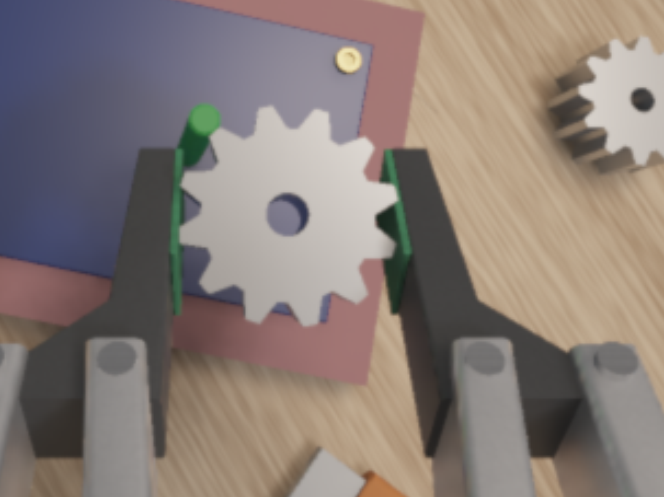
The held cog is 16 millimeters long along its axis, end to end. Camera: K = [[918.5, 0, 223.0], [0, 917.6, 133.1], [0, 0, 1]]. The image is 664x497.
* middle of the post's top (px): x=205, y=119
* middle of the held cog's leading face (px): x=280, y=220
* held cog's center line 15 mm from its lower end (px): x=287, y=214
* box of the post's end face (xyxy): [191, 106, 218, 132]
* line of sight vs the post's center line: 13.5 degrees
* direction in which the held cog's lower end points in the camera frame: [0.00, 0.14, 0.99]
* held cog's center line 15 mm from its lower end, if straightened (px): x=300, y=209
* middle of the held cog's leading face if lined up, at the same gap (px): x=217, y=92
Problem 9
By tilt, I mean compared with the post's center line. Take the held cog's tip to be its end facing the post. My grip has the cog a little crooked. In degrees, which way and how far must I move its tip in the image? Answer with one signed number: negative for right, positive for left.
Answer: 6.8°
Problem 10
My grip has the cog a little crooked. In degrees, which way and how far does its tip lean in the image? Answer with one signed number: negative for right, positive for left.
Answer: -6.8°
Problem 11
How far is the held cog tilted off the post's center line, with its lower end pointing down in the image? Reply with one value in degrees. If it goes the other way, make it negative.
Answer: -3.1
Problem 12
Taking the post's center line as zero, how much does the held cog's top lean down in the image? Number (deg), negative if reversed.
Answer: 3.1
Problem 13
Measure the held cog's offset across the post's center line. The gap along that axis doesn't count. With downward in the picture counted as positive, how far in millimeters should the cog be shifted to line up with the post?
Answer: -20.0 mm
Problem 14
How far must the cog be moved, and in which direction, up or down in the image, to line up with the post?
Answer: 20.0 mm up
